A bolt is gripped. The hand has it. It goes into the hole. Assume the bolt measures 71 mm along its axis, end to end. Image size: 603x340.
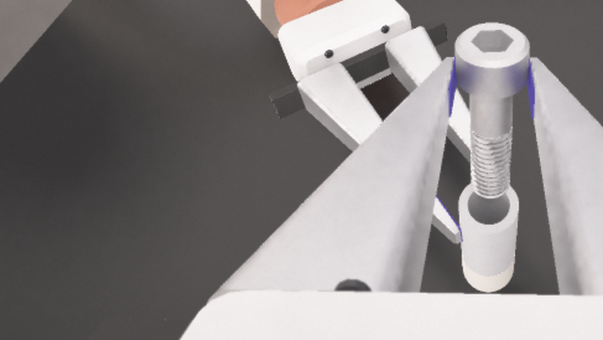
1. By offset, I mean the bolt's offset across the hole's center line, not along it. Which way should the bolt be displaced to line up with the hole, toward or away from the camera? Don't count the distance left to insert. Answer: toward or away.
toward

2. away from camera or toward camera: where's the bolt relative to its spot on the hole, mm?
away from camera, 7.7 mm

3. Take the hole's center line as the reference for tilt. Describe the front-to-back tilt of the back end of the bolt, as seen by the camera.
Leaning away from the camera

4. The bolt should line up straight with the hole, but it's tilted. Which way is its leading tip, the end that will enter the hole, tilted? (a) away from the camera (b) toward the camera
b

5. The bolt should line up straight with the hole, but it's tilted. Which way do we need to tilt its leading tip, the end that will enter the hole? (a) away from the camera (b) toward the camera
a
